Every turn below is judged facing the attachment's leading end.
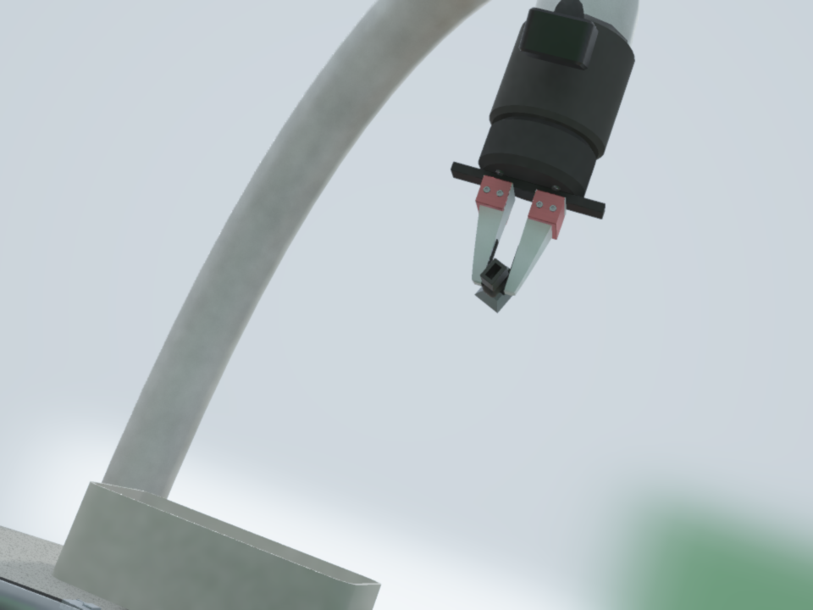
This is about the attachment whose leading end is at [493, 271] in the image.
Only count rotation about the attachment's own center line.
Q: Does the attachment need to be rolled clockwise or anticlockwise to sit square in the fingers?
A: anticlockwise

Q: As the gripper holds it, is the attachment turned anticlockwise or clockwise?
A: clockwise
